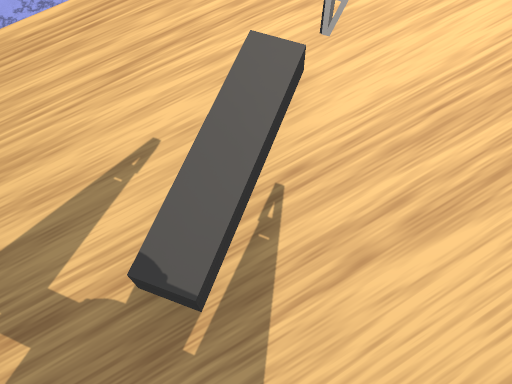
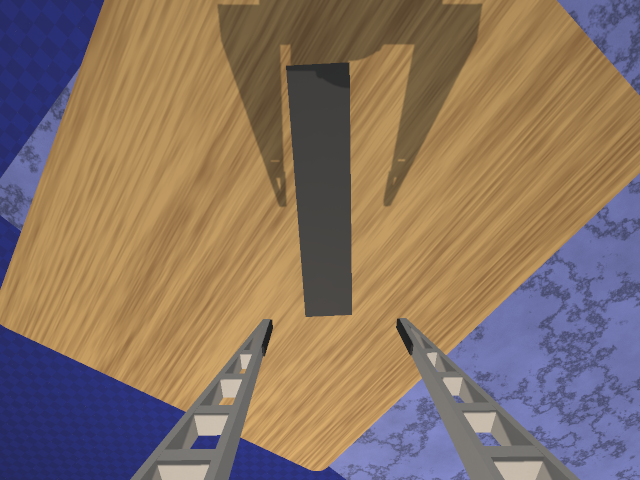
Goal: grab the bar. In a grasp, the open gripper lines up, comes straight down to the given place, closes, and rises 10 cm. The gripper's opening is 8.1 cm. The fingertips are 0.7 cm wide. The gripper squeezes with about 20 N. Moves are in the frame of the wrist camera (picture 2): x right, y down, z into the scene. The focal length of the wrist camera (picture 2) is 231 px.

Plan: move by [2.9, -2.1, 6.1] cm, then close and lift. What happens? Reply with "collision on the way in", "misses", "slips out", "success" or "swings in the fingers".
collision on the way in

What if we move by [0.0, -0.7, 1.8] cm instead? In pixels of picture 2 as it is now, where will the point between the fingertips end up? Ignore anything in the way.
[333, 304]

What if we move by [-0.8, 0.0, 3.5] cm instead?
[322, 307]
